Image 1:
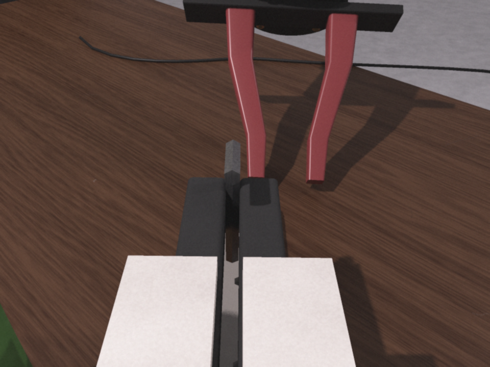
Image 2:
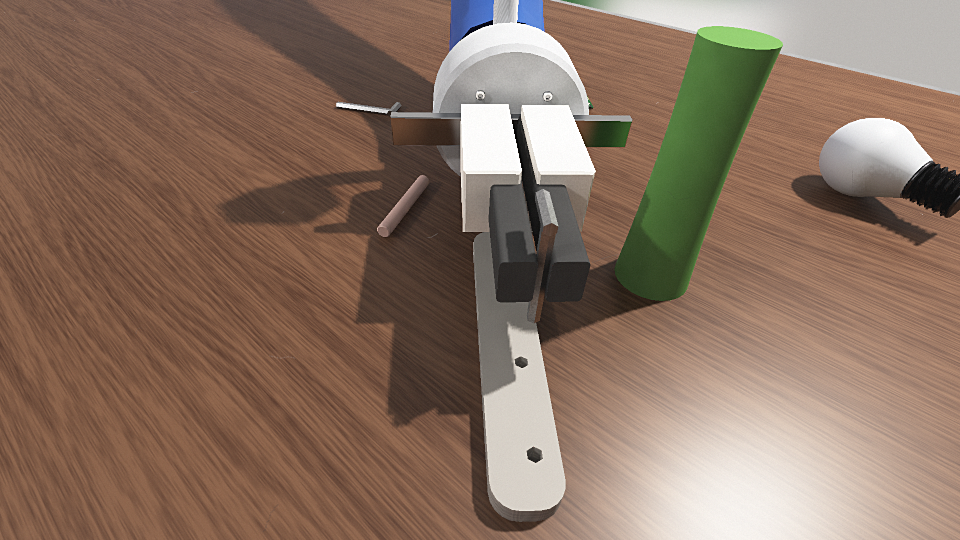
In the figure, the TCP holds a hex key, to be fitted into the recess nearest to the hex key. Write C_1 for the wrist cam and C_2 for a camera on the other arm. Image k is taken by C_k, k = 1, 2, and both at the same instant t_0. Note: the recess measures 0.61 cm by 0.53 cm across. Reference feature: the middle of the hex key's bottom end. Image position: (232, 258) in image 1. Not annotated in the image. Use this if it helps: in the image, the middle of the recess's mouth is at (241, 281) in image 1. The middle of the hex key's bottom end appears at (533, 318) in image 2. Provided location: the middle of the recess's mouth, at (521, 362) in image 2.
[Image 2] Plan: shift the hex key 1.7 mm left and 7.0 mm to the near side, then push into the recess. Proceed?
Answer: Not yet. Tilt the hex key's tail end 2.7° to the far side, pivoting on its lower end. Then make that move, and guide it straight in.
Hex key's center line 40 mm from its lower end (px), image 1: (232, 168)
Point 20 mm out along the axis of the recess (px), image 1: (241, 245)
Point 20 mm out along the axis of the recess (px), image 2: (526, 328)
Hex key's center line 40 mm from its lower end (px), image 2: (546, 240)
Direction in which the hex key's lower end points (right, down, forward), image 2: [-0.04, 0.73, 0.68]
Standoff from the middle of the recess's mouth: 18.9 mm
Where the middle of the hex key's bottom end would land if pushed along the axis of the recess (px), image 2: (527, 349)
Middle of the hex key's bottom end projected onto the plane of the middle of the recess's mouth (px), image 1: (232, 292)

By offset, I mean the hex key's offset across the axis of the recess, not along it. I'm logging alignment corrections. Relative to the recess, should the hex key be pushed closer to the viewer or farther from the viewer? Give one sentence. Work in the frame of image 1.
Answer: It should be pushed farther from the viewer.

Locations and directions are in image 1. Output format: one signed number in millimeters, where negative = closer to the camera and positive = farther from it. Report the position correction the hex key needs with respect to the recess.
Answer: 6.3

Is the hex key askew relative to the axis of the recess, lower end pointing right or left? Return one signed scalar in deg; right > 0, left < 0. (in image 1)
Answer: -0.8
